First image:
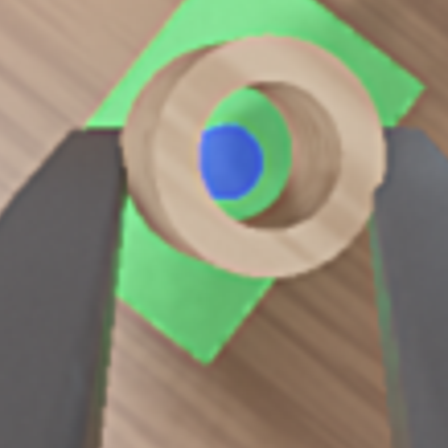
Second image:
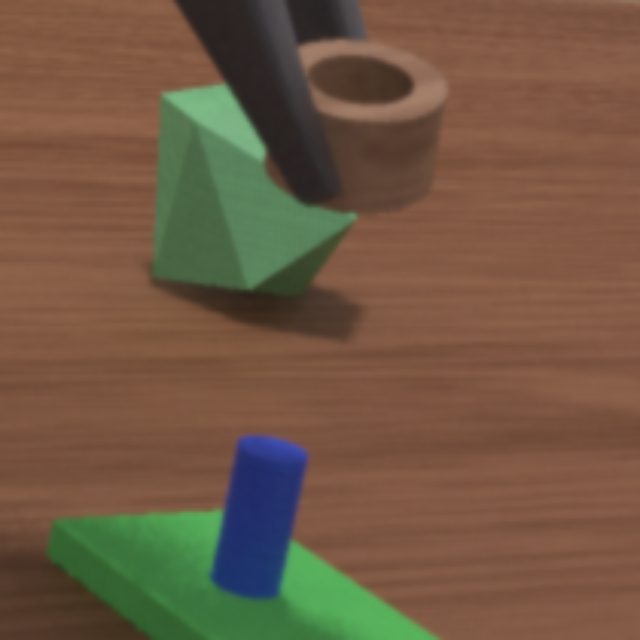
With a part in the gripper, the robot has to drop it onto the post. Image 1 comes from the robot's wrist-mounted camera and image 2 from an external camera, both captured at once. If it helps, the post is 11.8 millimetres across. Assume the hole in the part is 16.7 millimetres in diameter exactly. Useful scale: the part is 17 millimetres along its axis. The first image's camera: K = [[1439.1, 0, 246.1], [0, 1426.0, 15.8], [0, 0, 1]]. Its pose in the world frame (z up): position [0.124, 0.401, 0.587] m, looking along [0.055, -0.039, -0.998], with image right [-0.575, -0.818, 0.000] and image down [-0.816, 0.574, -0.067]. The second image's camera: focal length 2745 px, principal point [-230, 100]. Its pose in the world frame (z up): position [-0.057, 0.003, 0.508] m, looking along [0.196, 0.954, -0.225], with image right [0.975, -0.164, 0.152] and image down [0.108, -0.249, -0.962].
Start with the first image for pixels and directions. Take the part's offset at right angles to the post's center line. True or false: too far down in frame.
False
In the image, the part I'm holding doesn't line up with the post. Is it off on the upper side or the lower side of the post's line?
upper
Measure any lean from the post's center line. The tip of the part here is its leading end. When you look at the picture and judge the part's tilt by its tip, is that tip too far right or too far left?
The tip is too far left.
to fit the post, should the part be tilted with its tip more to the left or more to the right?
right
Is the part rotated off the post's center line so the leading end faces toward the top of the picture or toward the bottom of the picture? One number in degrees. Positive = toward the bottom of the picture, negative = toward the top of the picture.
0
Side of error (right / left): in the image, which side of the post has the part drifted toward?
Right
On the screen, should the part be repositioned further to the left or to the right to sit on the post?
It should be repositioned further to the left.
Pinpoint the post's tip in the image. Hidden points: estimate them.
[225, 162]
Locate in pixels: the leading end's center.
[227, 152]
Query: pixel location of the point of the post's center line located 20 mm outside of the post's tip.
[223, 167]
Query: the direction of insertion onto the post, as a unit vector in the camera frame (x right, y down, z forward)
[0.00, 0.07, 1.00]
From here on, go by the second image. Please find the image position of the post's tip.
[273, 449]
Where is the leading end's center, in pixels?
[347, 172]
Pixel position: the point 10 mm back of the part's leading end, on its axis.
[355, 118]
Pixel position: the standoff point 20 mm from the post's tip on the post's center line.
[296, 335]
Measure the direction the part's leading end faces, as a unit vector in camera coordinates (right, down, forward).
[-0.02, 0.87, 0.48]
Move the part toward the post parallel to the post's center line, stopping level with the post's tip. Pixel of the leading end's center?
[288, 455]
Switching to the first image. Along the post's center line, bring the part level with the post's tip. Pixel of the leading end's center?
[231, 143]
